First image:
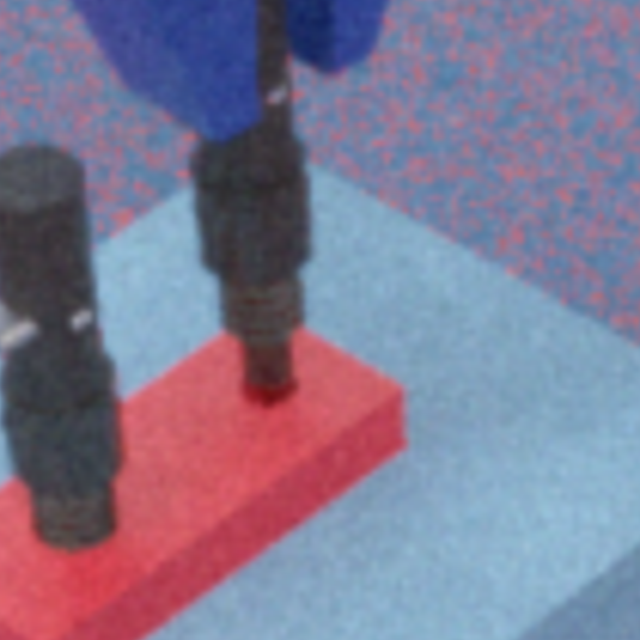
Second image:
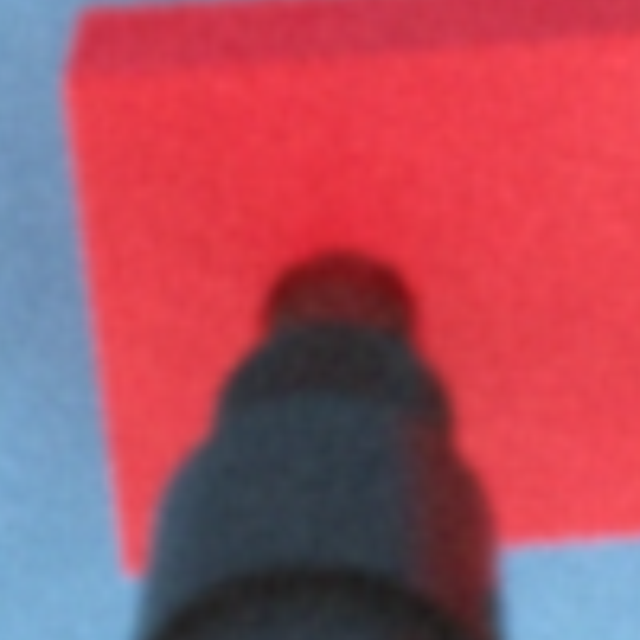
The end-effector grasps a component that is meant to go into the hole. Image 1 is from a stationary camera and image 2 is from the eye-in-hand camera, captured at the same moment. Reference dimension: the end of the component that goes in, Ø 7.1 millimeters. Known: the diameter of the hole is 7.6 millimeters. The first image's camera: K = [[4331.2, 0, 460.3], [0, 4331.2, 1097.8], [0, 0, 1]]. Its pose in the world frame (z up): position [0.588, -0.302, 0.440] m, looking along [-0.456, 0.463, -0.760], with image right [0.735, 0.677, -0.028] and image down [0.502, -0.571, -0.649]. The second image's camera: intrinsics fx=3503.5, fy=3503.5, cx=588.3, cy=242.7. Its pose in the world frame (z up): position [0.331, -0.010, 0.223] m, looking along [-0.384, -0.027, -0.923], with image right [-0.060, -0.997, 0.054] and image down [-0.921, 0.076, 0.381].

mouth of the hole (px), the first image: (268, 386)
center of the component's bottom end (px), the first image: (268, 372)
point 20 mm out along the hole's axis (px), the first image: (259, 265)
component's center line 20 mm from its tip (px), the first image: (256, 245)
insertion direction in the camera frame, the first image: [0.03, 0.65, 0.76]
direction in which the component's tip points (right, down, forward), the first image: [0.04, 0.68, 0.73]
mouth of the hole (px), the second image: (340, 326)
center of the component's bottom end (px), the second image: (339, 346)
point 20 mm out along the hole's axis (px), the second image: (335, 516)
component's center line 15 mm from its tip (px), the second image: (328, 502)
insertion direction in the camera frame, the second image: [-0.05, -0.38, 0.92]
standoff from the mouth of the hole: 2.6 mm
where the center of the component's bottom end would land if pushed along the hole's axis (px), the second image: (340, 324)
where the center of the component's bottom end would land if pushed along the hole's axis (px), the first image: (269, 387)

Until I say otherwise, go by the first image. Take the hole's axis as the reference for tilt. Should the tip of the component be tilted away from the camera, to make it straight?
Yes
